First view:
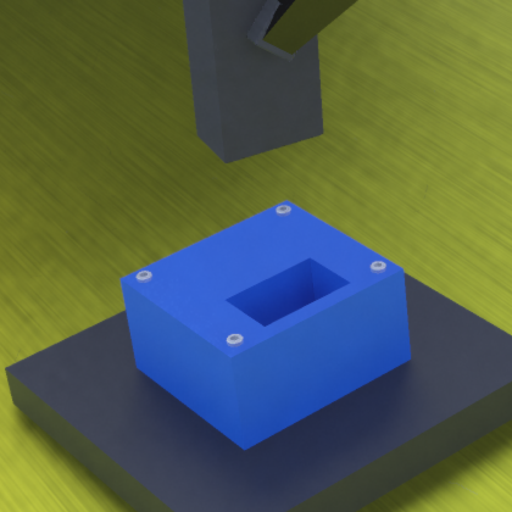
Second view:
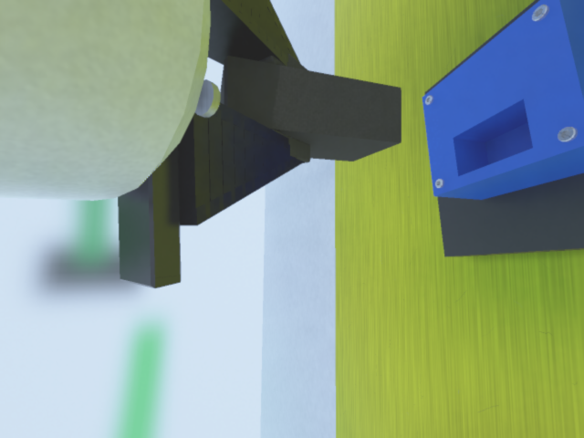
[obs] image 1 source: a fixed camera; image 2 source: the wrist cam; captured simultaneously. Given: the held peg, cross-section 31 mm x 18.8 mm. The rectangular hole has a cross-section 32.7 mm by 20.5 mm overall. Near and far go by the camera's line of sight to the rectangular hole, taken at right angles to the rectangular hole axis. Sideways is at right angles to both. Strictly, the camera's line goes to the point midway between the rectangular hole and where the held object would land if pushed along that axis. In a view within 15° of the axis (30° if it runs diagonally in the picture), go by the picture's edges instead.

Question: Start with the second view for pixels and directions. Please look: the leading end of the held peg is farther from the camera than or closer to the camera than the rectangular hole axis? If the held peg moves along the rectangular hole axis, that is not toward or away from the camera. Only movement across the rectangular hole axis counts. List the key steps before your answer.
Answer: The second view: leading end at [375, 129], rectangular hole at [487, 142]
The first view: leading end at [260, 136], rectangular hole at [287, 291]
Let g be the gap along the axis, d the offset away from the second view's camera, and s the offset downward in the second view
s ≈ 1.7 mm
In the second view it looks 37.0 mm out along the axis: 0.65 g + 0.76 d - 0.01 s = 37.0
In the first view it looks -2.3 mm across the axis (right is positive): -1.0 d = -2.3
Solving: g = 54.3 mm, d = 2.3 mm
Answer: Farther

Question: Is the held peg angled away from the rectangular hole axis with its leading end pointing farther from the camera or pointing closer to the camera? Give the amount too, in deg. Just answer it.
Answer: Farther, 2°

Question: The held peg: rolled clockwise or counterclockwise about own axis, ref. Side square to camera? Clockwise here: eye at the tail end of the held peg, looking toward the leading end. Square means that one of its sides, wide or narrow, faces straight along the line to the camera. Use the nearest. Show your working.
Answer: Across its leading end, its midline runs from [375, 151] to [375, 108]
Square to the camera, that would run from [371, 151] to [380, 106]
So it's rolled about 21° counterclockwise
Answer: Counterclockwise

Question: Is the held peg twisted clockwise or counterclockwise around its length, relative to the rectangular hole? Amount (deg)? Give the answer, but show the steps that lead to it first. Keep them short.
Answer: Across its leading end, its midline runs from [375, 151] to [375, 108]
Matched to the rectangular hole, that would run from [378, 150] to [373, 110]
So it's rolled about 10° clockwise
Answer: Clockwise, 10°
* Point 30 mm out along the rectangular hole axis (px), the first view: [277, 206]
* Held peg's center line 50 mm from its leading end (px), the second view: [248, 114]
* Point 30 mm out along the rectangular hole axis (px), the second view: [431, 133]
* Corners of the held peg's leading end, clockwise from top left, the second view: [355, 121], [401, 91], [401, 141], [355, 159]
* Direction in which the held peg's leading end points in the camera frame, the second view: [0.95, 0.00, 0.31]
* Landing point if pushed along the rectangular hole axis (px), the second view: [481, 145]
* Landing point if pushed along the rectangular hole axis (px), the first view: [280, 295]

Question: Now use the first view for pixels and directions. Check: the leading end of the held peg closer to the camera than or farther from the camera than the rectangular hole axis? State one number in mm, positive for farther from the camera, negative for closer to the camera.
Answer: -1.7

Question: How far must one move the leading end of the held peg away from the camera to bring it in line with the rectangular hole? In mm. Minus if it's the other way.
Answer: +1.7
